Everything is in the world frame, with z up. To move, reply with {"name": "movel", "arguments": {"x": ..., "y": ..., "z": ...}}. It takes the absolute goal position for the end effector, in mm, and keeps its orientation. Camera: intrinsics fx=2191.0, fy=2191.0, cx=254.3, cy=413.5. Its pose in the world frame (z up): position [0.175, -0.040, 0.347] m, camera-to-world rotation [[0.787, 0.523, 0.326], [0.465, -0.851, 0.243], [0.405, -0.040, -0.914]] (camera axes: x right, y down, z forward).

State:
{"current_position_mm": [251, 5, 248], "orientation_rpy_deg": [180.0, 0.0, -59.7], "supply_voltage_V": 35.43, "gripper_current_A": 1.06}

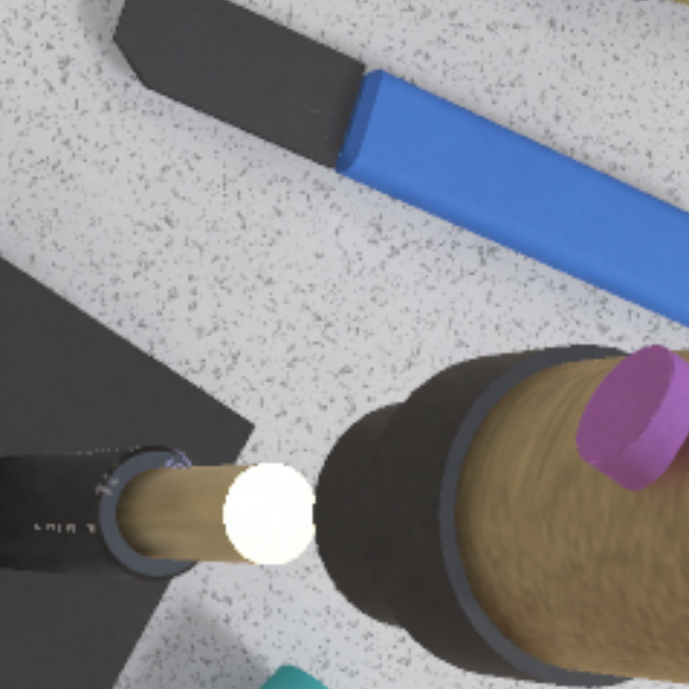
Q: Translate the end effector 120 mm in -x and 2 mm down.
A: {"name": "movel", "arguments": {"x": 131, "y": 5, "z": 246}}
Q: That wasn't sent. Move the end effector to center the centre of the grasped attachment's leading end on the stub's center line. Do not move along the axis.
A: {"name": "movel", "arguments": {"x": 251, "y": 5, "z": 248}}
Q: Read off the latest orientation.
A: [180.0, 0.0, -59.7]
